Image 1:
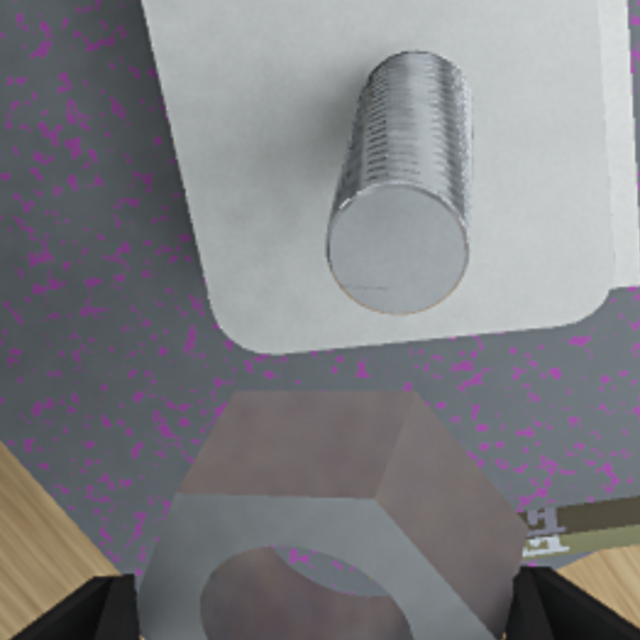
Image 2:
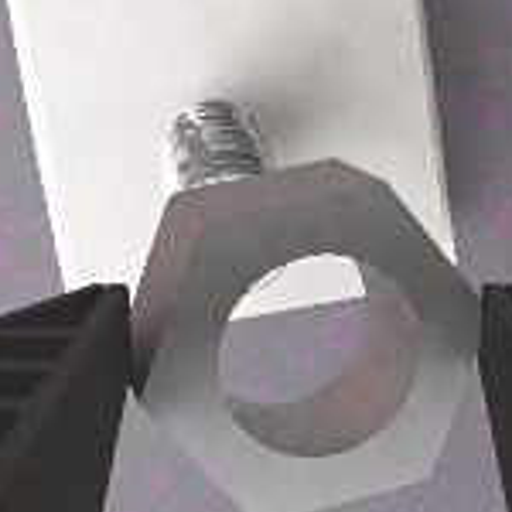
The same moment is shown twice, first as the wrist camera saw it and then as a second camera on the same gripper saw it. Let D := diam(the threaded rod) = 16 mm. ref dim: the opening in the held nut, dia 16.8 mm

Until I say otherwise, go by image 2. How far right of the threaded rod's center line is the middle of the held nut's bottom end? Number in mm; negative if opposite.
2

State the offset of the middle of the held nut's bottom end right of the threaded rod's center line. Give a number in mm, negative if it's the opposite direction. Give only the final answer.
2

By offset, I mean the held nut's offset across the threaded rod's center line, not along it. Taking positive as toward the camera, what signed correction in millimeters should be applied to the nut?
-5 mm
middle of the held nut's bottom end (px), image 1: [351, 519]
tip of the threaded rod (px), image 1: [396, 252]
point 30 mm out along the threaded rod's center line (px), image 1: [378, 393]
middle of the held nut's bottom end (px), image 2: [276, 314]
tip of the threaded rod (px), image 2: [232, 236]
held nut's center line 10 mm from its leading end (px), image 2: [308, 345]
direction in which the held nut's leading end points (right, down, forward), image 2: [-0.28, -0.16, 0.94]
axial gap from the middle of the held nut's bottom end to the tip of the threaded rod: 42 mm
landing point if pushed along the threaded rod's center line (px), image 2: [244, 195]
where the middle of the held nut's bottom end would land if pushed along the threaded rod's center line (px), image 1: [383, 295]
